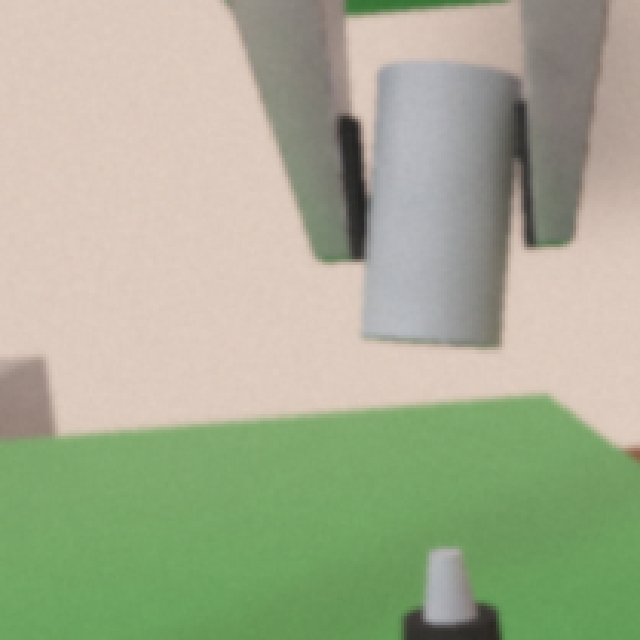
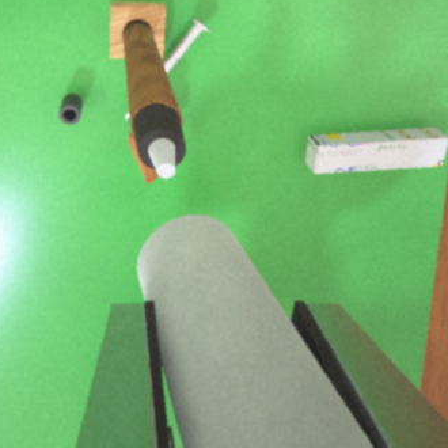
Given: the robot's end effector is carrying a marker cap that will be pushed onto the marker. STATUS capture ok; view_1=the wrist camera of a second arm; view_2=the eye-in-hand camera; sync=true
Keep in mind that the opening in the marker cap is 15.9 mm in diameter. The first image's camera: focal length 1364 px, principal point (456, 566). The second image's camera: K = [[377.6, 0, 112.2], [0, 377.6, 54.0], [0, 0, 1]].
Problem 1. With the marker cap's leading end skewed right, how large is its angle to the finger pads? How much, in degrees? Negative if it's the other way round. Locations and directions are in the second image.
-8
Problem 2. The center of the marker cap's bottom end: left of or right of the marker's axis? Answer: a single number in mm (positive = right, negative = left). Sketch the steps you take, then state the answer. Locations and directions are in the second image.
Leading end at (187, 259), marker at (166, 171)
Gap along the axis ≈ 28.9 mm
Pushed straight on, it lands at (166, 164)
Its miss has a component of 2.0 px right
Scale that way ≈ 3.88 px/mm
Offset = 2.0 / 3.88 = 0.5 mm
Answer: 0.5
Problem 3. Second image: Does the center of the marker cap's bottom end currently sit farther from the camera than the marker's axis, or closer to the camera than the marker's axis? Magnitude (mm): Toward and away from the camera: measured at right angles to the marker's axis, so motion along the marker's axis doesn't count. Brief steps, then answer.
The second image: leading end at (187, 259), marker at (166, 171)
The first image: leading end at (430, 343), marker at (445, 552)
Let g be the gap along the axis, d the offset away from the second image's camera, and s the offset to the right in the second image
s ≈ 0.5 mm
In the second image it looks 16.1 mm out along the axis: 0.61 g + 0.79 d = 16.1
In the first image it looks 28.5 mm out along the axis: 0.97 g - 0.24 d + 0.02 s = 28.5
Solving: g = 28.9 mm, d = -1.9 mm
Answer: 1.9 mm closer
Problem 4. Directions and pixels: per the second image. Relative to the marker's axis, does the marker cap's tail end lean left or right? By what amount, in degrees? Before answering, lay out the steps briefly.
Leading end at (187, 259)
20 mm back along its center line: (236, 370)
If it were straight, that would be at (215, 384)
The difference has a component of 24.2 px right
At about 7.44 px/mm, that's 24.2 / 7.44 = 3.3 mm
Its tail end leans asin(3.3 / 20) = 9° that way, so its leading end points left
Answer: 9 degrees right
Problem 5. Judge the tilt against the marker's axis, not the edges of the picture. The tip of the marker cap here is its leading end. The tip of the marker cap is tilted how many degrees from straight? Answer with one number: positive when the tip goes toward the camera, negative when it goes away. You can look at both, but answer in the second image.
-5°
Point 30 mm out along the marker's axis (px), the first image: (428, 336)
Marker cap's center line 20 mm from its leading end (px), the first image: (441, 193)
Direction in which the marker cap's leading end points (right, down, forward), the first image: [-0.08, 0.99, 0.14]
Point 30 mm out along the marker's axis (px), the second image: (188, 273)
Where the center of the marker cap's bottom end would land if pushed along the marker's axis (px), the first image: (447, 548)
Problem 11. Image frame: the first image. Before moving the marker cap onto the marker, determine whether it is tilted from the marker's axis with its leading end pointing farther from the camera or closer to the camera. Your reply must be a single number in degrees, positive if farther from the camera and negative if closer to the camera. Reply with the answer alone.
-6
